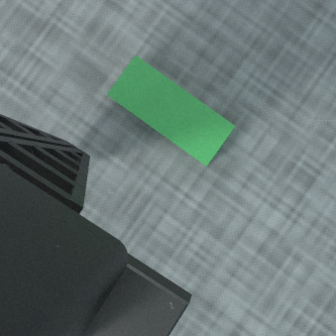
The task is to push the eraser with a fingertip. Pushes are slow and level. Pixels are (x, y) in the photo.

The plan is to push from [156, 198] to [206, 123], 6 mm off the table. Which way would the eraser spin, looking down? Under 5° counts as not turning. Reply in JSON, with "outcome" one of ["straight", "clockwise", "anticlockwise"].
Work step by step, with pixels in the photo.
In the photo, it goes mostly up.
The center of mass is at [172, 111].
The push's line passes right of the center of mass.
Pushing up, right of the center of mass, turns it counterclockwise.
Answer: {"outcome": "anticlockwise"}
